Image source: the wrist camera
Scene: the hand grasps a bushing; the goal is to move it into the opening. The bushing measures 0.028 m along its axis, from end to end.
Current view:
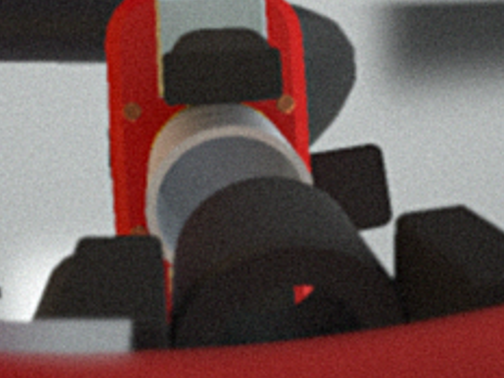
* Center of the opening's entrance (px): [232, 209]
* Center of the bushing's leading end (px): [266, 264]
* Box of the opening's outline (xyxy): [155, 136, 306, 277]
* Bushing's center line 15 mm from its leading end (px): [279, 305]
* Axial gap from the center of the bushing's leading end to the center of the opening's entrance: 26.5 mm
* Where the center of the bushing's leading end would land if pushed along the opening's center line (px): [245, 210]
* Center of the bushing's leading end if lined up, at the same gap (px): [249, 262]
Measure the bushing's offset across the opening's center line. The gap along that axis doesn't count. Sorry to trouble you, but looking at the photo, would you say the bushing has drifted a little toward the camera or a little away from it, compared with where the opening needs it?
away
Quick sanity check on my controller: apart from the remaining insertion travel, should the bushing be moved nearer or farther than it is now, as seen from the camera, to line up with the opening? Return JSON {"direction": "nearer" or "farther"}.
{"direction": "nearer"}
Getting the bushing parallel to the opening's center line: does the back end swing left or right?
Right
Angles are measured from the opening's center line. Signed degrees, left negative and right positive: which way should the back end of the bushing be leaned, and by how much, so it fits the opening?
+2°
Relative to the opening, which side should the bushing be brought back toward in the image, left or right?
Left
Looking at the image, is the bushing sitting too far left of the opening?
No
